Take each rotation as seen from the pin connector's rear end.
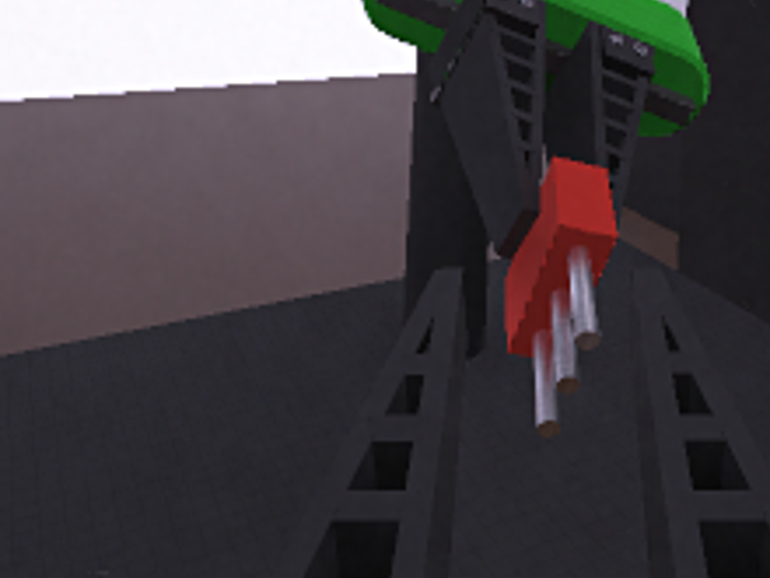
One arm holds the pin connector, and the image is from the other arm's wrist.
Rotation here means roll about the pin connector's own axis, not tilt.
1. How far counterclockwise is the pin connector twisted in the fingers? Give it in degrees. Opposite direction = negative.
-9
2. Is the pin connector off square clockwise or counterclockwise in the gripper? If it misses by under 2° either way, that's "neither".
Clockwise
